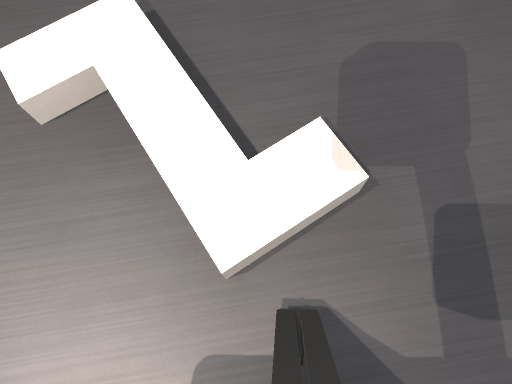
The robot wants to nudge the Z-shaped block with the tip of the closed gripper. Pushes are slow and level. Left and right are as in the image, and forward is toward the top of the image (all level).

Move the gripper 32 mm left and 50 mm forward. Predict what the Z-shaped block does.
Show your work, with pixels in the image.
The push goes from (296, 314) to (203, 172).
In the image, it goes mostly up.
The center of mass is at (171, 121).
The push's line passes through the center of mass.
Pushing up, through the center of mass, slides it with almost no turn.
Answer: It slides along with almost no turn.

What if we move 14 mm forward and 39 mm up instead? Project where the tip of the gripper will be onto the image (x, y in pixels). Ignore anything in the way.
(306, 250)

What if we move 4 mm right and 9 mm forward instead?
(306, 285)

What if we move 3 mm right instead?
(306, 314)
